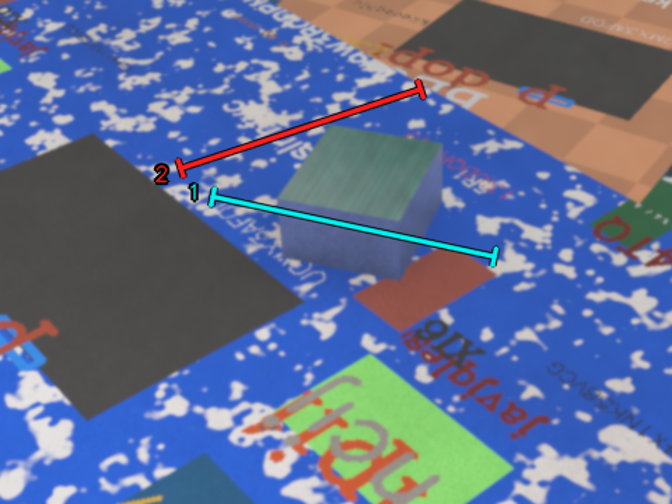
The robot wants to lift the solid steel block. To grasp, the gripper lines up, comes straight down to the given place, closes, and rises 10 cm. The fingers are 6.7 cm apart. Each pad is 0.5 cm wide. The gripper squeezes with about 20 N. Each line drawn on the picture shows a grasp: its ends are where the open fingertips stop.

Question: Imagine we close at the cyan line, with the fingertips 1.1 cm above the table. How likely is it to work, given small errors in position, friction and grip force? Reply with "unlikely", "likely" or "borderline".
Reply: likely
